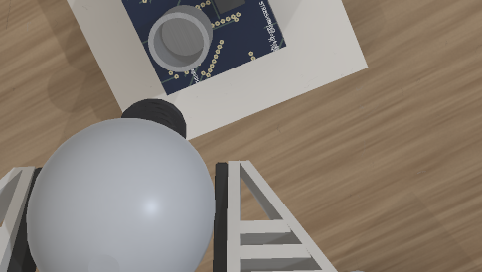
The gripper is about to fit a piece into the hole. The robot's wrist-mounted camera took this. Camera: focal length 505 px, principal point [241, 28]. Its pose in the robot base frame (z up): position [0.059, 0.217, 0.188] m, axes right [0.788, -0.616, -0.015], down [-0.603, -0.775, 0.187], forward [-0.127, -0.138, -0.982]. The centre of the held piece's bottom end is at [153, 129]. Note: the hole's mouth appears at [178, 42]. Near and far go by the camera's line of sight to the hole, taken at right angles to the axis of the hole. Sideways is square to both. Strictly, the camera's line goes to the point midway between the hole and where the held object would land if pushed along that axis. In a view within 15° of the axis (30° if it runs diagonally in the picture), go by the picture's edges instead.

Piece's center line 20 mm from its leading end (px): [136, 176]
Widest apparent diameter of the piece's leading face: 67 px
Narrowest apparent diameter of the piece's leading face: 62 px
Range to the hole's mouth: 14.6 cm
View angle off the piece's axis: 23 degrees

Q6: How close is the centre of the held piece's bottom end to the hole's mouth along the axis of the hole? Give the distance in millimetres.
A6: Unclear when looking along the axis: roughly 42 to 58 mm. A side view would settle it.
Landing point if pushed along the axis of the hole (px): [182, 69]
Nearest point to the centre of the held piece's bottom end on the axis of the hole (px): [147, 91]
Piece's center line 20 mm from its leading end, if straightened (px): [130, 176]

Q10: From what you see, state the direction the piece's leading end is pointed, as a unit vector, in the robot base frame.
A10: [-0.04, 0.03, -1.00]

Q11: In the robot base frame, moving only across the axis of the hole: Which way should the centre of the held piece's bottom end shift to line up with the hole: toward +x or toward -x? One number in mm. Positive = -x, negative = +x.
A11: -4.2

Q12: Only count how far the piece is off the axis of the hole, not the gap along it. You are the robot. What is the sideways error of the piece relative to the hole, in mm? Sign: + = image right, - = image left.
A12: +4.7 mm

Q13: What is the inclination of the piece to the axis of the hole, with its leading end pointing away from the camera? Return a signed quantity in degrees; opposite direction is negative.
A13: 1

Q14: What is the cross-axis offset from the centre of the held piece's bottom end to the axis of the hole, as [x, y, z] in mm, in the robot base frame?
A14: [4.2, 6.8, 0.0]

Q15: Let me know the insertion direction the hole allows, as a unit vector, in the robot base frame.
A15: [0.00, 0.00, -1.00]

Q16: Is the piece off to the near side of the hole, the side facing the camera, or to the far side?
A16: far

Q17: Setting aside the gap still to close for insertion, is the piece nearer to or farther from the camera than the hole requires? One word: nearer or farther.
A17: farther
